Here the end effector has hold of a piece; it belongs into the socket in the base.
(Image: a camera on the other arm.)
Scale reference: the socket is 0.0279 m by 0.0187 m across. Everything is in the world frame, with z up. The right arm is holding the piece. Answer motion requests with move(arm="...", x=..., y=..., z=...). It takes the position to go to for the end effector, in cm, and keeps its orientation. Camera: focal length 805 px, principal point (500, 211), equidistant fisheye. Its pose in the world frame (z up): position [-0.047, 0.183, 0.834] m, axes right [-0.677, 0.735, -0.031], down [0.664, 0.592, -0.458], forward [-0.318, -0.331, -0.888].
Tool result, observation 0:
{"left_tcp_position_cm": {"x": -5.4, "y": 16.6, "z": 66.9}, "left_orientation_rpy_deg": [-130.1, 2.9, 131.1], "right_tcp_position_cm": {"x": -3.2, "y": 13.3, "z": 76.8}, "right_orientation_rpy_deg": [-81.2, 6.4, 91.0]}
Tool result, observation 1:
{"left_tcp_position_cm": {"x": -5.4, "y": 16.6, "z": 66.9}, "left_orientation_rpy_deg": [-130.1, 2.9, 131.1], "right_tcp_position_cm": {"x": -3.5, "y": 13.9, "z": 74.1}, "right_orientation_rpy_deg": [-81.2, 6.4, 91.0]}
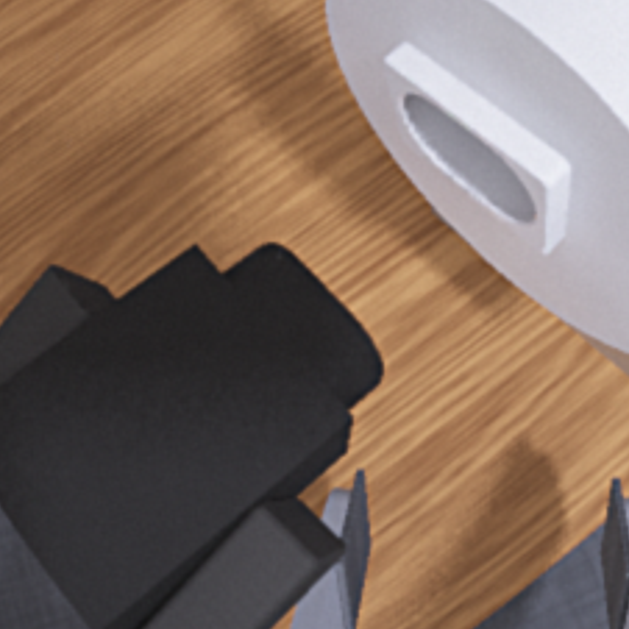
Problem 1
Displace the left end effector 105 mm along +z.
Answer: move(arm="left", x=-5.4, y=16.6, z=77.4)
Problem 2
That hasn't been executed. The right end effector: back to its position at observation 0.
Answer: move(arm="right", x=-3.2, y=13.3, z=76.8)
